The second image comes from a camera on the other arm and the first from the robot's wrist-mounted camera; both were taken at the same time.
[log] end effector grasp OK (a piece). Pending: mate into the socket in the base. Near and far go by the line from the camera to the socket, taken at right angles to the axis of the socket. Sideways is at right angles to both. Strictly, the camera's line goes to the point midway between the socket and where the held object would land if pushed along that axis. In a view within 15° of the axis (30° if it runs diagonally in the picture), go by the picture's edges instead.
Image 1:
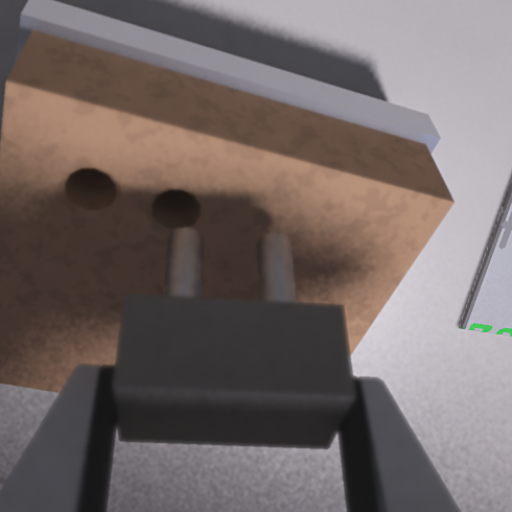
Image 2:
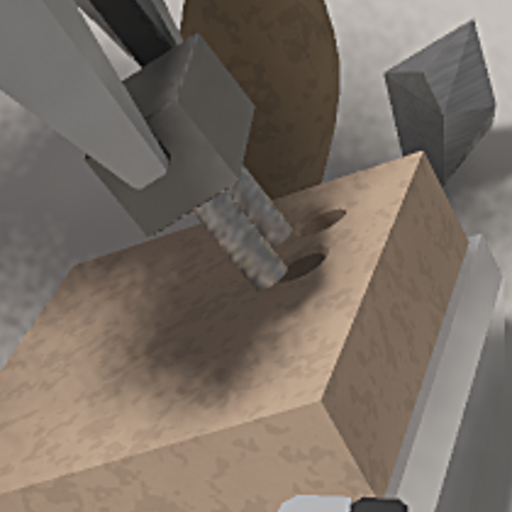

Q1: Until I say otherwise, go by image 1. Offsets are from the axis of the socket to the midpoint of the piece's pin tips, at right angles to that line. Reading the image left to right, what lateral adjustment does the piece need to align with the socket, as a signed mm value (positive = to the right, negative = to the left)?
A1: -13.4 mm

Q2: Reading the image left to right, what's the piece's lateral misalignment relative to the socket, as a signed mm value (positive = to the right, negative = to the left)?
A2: +13.4 mm

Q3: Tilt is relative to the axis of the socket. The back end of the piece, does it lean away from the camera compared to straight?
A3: Yes

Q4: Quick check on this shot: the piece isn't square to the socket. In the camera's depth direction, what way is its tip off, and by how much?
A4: Toward the camera, 9°

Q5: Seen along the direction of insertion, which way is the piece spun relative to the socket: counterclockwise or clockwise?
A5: It's spun counterclockwise.

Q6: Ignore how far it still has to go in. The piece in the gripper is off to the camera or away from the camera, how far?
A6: Away from the camera, 2.0 mm.

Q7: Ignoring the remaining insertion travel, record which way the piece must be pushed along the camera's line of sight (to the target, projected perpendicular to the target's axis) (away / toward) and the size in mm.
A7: Toward, 2.0 mm

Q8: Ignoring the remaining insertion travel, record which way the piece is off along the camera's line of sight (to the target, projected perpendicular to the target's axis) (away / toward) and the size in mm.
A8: Away, 2.0 mm
